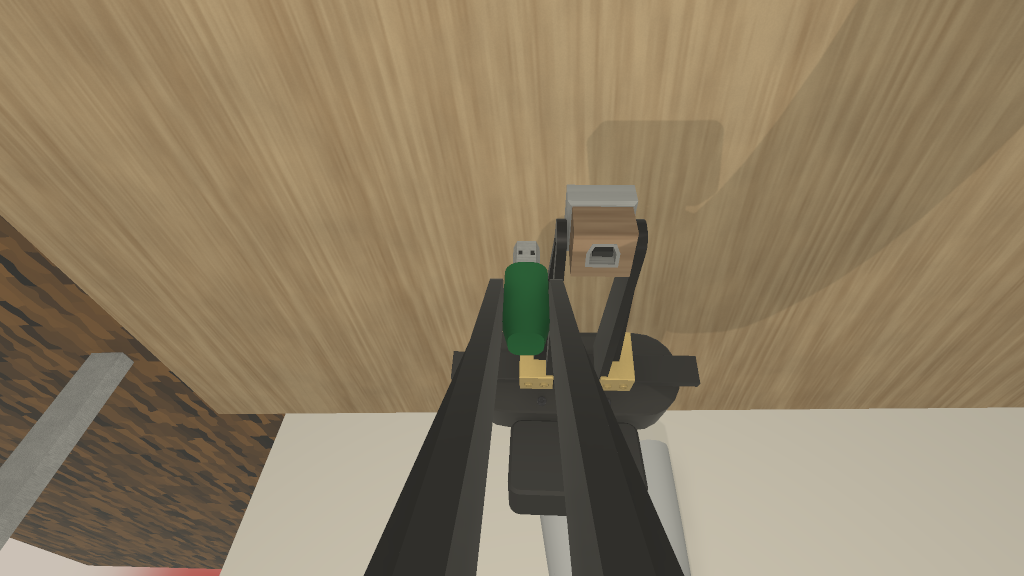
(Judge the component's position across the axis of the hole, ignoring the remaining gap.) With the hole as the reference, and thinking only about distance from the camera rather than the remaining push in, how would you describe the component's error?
Closer to the camera than the target
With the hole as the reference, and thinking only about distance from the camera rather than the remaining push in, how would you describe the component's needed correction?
Further from the camera
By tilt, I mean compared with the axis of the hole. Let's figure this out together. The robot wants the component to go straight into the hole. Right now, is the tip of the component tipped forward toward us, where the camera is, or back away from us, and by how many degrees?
Back away from us, 2 degrees.
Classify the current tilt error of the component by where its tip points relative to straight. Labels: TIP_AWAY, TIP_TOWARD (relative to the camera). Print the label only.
TIP_AWAY
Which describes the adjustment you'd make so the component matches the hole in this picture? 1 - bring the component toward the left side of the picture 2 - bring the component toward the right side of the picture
2
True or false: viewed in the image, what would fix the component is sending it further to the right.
True
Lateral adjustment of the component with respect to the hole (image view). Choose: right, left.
Right
